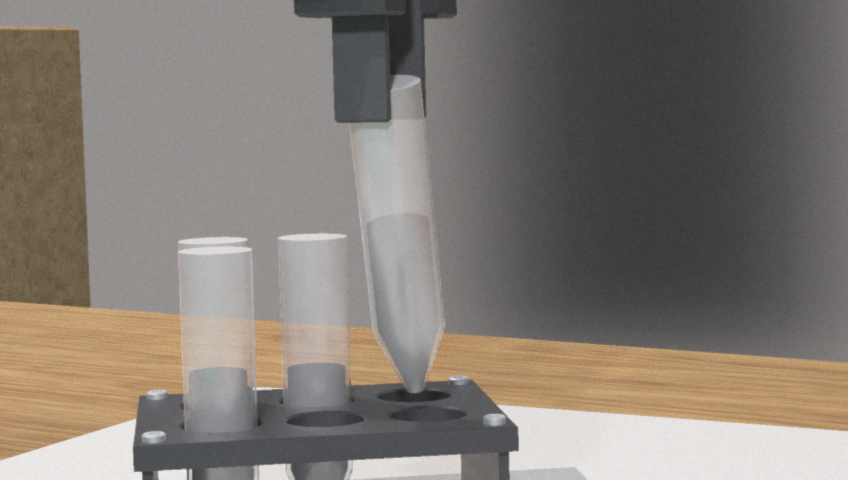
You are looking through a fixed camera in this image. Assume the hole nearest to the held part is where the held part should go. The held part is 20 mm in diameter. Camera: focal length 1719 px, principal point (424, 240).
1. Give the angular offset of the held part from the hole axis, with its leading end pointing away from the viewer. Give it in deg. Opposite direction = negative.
12
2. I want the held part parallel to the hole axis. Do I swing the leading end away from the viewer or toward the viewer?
toward
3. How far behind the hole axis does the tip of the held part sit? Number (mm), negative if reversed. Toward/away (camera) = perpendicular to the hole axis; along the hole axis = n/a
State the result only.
-2.1
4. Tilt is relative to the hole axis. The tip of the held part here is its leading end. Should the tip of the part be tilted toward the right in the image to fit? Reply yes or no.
no
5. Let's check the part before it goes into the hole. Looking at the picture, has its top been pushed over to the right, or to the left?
Left
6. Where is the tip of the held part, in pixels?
(415, 389)
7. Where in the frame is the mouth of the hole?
(428, 413)
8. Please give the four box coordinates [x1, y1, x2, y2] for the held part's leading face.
[406, 385, 424, 393]
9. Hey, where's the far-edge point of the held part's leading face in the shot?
(415, 386)
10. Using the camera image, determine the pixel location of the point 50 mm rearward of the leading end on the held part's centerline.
(397, 218)
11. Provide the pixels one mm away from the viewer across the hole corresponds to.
0.7
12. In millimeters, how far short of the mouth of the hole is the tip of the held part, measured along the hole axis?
7.3 mm
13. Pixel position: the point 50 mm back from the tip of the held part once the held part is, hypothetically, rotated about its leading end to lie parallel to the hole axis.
(411, 210)
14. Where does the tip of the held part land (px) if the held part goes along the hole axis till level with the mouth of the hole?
(416, 415)
